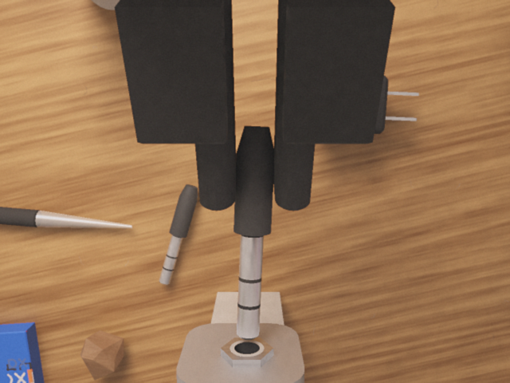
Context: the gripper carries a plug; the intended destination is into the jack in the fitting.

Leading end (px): (247, 336)
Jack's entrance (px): (247, 348)
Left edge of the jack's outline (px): (234, 348)
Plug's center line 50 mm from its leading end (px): (255, 158)
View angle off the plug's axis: 65 degrees
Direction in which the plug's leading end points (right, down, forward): [-0.04, 0.99, 0.13]
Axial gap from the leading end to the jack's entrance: 2 mm
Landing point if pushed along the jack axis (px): (247, 343)
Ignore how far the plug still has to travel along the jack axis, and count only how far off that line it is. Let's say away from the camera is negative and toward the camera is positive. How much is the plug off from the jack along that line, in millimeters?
-3 mm
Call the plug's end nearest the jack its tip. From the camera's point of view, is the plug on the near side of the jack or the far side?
The far side.
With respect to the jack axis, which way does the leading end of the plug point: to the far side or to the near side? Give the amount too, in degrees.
Near side, 1 degree
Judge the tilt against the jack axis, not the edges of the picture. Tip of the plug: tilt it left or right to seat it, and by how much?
Right by 3°
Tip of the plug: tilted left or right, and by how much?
Left by 3°
